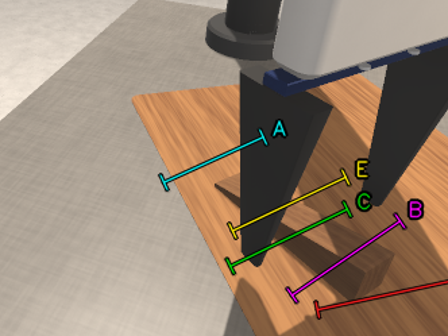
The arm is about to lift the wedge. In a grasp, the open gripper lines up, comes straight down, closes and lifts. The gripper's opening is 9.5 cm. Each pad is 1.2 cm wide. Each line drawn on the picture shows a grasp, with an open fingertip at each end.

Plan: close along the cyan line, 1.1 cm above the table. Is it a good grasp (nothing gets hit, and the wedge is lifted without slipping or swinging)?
No.
